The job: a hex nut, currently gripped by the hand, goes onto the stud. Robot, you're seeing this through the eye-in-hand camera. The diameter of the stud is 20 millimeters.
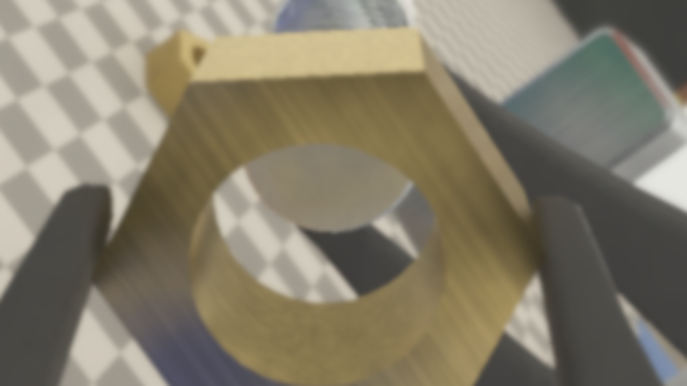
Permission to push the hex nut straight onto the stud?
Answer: Yes. It's lined up and straight, so slide it straight on.
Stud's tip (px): (331, 147)
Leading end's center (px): (326, 197)
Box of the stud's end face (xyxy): [245, 63, 417, 228]
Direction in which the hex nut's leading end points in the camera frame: [-0.03, -0.18, 0.98]
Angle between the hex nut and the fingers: 14°
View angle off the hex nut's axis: 19°
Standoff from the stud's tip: 15.0 mm
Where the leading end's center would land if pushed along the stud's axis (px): (331, 149)
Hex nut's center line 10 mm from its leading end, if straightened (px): (322, 236)
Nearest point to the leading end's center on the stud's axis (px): (326, 194)
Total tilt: 0°
